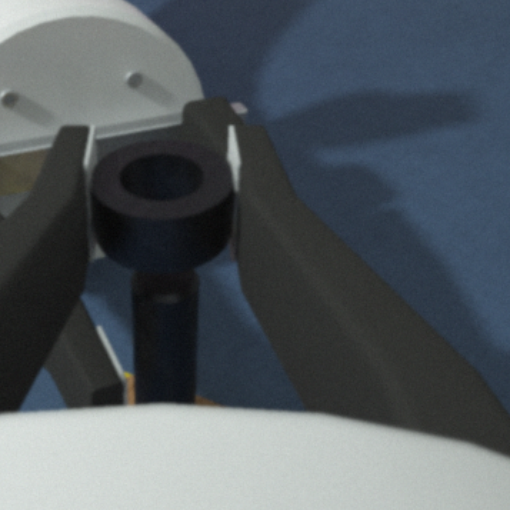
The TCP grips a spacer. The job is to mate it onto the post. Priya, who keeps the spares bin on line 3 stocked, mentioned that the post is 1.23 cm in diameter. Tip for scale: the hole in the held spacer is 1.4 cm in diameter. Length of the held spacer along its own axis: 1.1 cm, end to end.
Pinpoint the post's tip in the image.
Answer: x=165, y=276
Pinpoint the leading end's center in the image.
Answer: x=162, y=230
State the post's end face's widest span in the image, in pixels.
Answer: 58 px
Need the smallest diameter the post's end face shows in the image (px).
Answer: 37 px
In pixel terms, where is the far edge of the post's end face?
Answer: x=165, y=258
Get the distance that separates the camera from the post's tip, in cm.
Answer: 13.6 cm
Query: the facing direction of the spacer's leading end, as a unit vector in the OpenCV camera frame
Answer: [0.02, 0.82, 0.58]
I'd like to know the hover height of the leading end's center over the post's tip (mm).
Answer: 9 mm
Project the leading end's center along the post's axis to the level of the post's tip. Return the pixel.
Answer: x=163, y=270
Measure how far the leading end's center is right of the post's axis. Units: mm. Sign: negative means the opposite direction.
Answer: 0
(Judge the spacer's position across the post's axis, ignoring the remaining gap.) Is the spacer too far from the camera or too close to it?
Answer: Too far from the camera, by 2 mm.
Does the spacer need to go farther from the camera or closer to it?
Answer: Closer to the camera, by 2 mm.
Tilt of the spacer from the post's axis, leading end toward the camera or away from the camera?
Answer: Away
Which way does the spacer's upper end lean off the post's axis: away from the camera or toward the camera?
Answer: Toward
